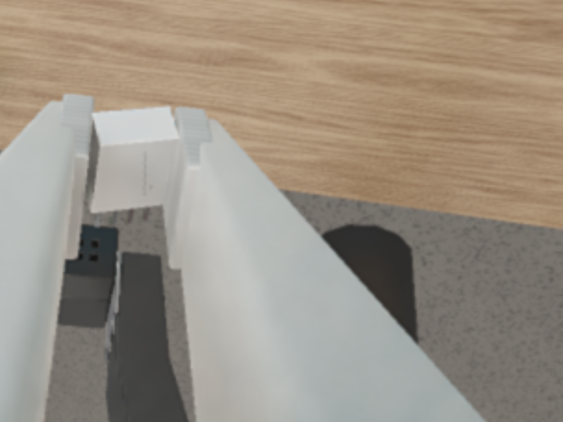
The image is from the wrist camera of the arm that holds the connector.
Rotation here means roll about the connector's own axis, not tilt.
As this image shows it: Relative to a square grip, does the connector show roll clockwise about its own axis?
No
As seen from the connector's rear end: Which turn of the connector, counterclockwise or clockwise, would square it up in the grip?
Clockwise
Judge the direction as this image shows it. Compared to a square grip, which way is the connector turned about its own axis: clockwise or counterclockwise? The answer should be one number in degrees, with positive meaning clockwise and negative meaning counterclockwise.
-15
